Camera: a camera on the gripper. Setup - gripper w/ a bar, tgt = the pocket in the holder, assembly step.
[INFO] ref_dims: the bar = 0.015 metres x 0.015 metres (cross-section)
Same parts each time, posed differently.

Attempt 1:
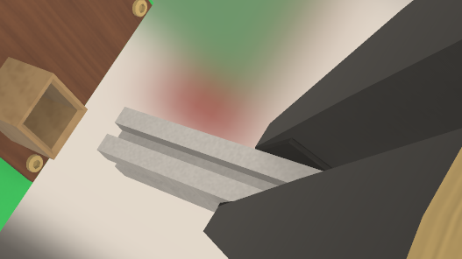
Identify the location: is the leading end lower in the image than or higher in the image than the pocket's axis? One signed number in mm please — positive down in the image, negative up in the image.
-1
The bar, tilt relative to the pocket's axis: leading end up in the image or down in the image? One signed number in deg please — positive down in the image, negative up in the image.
2
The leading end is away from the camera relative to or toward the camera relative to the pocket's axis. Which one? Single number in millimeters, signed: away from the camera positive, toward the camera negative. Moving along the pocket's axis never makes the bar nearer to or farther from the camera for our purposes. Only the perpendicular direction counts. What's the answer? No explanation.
1
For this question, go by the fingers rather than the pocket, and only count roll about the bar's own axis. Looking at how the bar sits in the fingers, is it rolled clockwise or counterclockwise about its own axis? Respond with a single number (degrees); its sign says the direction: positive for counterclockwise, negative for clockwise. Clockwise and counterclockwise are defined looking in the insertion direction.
0
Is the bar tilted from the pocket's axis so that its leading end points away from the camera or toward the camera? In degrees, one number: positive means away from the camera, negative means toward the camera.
4

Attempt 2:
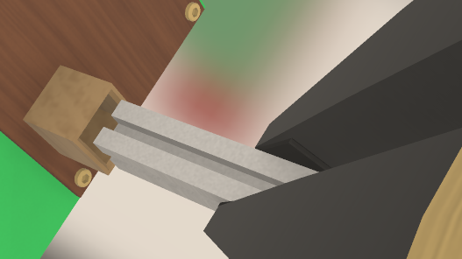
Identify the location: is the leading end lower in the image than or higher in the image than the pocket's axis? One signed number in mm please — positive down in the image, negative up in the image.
0
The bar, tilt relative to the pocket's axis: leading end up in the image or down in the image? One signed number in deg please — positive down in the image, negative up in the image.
0
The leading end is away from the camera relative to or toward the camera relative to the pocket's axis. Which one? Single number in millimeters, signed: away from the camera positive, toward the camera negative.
0
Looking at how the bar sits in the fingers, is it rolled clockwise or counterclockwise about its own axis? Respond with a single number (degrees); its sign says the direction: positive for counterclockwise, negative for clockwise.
0
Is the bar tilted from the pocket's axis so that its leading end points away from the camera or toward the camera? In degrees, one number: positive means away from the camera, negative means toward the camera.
0

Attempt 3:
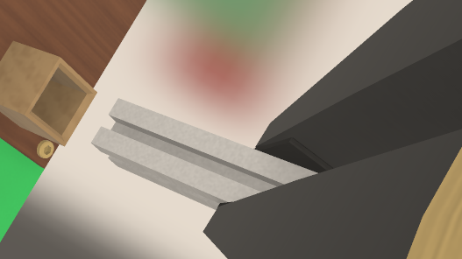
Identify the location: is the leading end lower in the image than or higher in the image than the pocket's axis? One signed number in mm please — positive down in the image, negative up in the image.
2
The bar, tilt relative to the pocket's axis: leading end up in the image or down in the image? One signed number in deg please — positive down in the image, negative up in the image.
0
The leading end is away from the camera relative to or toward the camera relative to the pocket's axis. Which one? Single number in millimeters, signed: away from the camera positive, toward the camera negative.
2
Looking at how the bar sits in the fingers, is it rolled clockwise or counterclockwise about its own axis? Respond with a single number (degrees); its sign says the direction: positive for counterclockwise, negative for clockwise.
3
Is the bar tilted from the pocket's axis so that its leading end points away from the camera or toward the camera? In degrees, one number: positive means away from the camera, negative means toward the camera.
-2

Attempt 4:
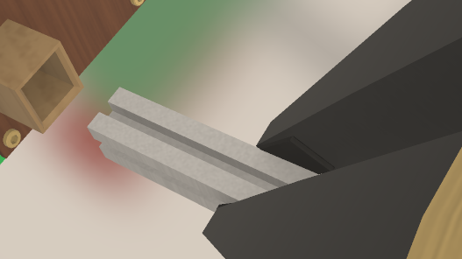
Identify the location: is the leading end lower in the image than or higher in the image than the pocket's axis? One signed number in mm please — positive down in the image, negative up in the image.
1
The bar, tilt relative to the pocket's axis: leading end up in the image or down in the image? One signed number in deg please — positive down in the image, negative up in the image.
0
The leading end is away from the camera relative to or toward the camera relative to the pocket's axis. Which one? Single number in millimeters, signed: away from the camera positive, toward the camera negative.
1
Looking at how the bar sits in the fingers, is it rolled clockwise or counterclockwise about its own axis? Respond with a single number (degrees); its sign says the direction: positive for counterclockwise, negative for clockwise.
-7
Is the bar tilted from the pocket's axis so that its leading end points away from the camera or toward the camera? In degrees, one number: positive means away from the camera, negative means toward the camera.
0

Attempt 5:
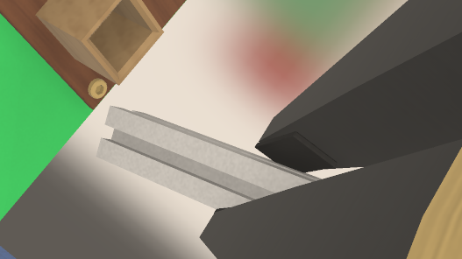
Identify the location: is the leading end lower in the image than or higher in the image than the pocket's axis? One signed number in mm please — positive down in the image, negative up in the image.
24
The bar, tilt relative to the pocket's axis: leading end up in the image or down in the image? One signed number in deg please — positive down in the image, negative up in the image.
9
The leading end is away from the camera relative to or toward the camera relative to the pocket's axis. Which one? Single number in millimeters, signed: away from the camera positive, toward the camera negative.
14
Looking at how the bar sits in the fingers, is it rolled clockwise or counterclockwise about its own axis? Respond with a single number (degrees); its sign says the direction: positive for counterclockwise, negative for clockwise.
26
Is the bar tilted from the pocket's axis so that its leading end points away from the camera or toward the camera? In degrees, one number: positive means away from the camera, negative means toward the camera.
-3

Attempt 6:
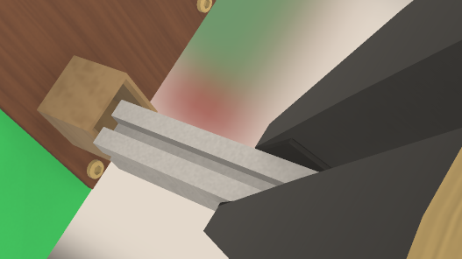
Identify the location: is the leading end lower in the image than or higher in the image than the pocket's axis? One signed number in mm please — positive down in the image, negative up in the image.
4
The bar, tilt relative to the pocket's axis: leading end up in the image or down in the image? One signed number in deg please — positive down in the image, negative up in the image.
0
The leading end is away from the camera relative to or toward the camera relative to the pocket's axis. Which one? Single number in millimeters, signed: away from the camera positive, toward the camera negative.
-1
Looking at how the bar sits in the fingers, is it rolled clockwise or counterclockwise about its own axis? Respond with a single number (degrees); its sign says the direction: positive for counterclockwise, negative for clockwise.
0
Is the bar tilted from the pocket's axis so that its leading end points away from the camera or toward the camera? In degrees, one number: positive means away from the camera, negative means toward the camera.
0

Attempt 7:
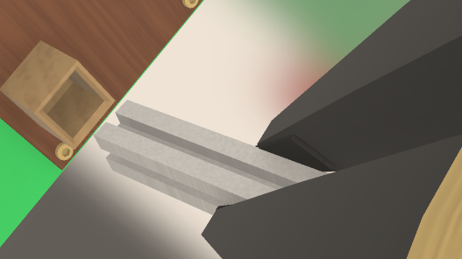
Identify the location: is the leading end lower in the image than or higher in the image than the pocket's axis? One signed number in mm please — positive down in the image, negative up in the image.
0
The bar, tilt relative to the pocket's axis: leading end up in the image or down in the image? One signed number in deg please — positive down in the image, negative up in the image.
7
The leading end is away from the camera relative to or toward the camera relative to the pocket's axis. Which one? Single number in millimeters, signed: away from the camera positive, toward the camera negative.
3
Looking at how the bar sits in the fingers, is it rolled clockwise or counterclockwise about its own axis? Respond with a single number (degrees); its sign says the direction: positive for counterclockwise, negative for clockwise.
-13
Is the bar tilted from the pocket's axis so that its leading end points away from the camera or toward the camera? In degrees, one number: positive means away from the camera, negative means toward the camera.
-7

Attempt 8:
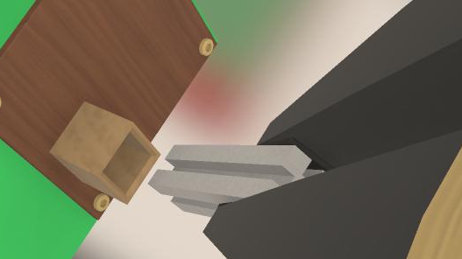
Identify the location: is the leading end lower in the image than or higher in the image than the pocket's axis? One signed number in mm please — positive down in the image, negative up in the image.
-3
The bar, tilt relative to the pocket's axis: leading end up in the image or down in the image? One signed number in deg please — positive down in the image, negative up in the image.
7
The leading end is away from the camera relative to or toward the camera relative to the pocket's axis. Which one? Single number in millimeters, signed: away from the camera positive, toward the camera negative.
7
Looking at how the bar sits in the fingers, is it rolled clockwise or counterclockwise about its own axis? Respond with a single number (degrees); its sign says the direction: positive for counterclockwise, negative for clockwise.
-1
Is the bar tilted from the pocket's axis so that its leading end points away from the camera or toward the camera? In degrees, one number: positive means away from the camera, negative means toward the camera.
33
